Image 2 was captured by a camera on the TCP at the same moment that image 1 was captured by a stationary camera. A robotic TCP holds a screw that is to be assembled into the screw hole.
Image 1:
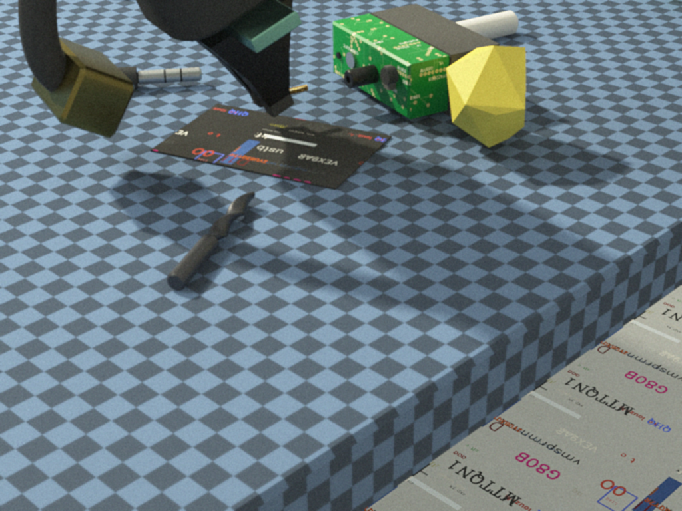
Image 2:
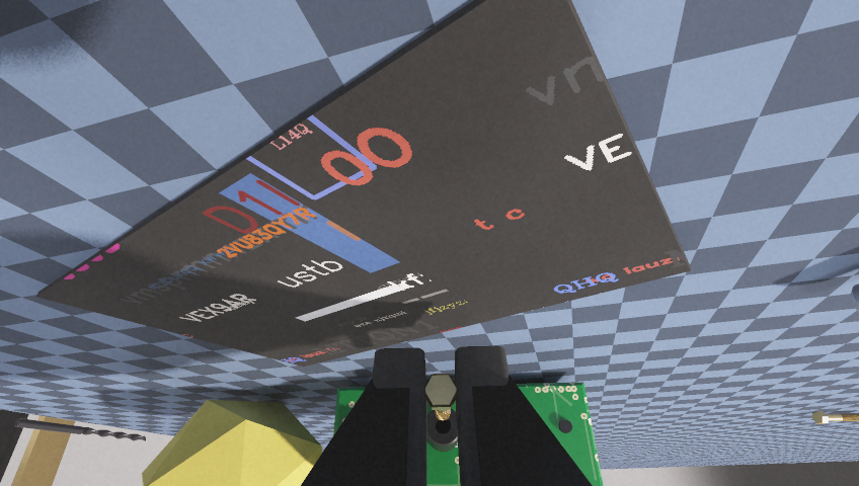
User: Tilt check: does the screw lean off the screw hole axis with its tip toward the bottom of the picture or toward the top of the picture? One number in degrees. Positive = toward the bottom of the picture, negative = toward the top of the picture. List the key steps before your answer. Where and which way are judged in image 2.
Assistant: Tip at (442, 412)
20 mm back along its center line: (440, 390)
If it were straight, that would be at (442, 388)
The difference has a component of 2.0 px toward the bottom of the picture
At about 7.13 px/mm, that's 2.0 / 7.13 = 0.3 mm
Its tail end leans asin(0.3 / 20) = 1° that way, so its tip points toward the top of the picture
So: -1

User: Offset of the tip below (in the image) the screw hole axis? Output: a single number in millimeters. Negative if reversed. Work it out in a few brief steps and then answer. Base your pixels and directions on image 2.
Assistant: Tip at (442, 412), screw hole at (443, 425)
Gap along the axis ≈ 20.6 mm
Pushed straight in, it lands at (443, 428)
Its miss has a component of 2.6 px toward the bottom of the picture
Scale that way ≈ 4.79 px/mm
Offset = 2.6 / 4.79 = 0.5 mm
So: 0.5

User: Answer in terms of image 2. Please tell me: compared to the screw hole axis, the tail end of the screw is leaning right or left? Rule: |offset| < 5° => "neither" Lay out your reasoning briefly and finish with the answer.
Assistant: Tip at (442, 412)
20 mm back along its center line: (440, 390)
If it were straight, that would be at (442, 388)
The difference has a component of 2.0 px left
At about 6.93 px/mm, that's 2.0 / 6.93 = 0.3 mm
Its tail end leans asin(0.3 / 20) = 1° that way, so its tip points right
So: neither
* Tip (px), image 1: (306, 87)
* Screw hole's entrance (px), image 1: (348, 79)
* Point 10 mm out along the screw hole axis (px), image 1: (328, 84)
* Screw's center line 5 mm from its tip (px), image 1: (296, 90)
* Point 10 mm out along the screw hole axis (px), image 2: (443, 418)
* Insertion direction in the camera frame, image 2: [0.03, 0.51, 0.86]
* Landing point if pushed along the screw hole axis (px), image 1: (348, 78)
